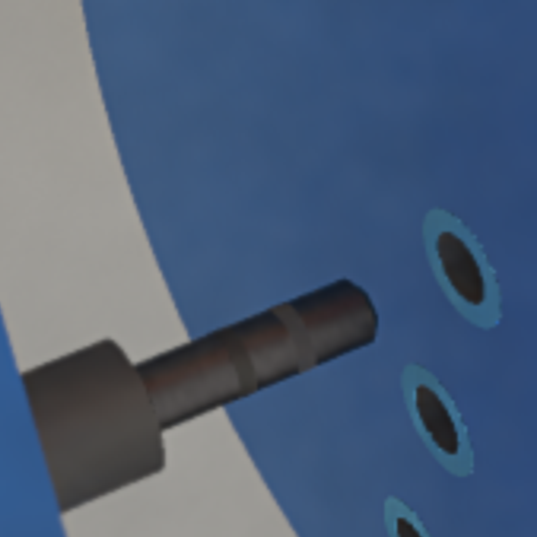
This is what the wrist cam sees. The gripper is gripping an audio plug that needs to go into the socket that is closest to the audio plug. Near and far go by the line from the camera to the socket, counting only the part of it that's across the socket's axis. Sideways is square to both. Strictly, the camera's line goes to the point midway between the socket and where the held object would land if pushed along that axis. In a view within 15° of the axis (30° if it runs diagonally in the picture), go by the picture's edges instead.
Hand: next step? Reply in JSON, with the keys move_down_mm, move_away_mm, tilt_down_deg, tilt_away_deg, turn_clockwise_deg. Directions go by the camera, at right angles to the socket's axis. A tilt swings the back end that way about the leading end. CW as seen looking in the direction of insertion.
{"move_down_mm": 0.0, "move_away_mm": 0.3, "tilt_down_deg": 0, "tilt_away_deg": 0, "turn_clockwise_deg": 0}
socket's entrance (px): (461, 267)
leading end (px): (364, 307)
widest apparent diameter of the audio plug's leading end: 49 px
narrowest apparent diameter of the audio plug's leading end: 18 px
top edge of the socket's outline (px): (443, 231)
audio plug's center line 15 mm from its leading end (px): (114, 411)
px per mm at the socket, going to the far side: 8.2
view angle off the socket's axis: 64°
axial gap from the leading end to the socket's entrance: 6.3 mm
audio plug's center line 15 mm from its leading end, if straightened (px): (115, 412)
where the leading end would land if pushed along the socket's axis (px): (463, 266)
